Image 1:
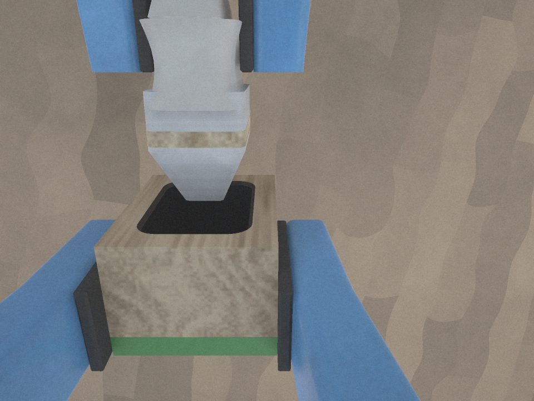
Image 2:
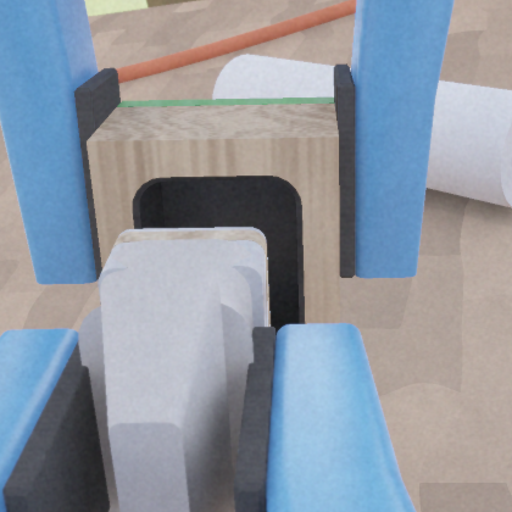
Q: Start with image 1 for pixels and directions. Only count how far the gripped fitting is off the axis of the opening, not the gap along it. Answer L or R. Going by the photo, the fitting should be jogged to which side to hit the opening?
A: L
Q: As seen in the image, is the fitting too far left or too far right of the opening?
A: Too far right
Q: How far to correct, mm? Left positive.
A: 1 mm
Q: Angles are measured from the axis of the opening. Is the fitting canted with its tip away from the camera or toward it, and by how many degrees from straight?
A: Tip toward the camera, 3°
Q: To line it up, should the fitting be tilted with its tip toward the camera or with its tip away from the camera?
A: Tilt it 3° with its tip away from the camera.
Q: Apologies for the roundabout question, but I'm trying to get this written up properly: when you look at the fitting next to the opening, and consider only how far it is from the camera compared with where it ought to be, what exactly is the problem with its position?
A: It's too close to the camera
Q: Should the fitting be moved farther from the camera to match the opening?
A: Yes
